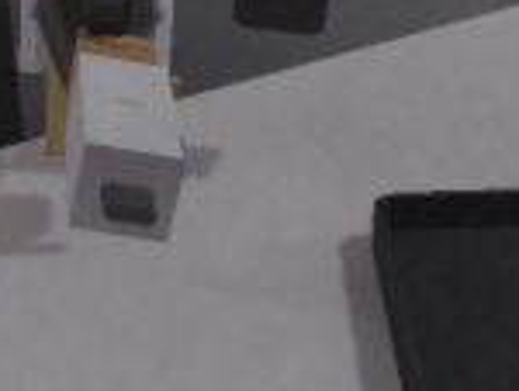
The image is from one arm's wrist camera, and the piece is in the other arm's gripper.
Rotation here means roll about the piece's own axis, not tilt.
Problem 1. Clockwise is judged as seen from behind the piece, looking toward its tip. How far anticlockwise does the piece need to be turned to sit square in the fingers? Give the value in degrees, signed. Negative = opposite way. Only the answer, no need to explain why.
-9

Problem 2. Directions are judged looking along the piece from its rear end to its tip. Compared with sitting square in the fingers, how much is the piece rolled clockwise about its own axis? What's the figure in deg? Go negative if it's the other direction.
-9
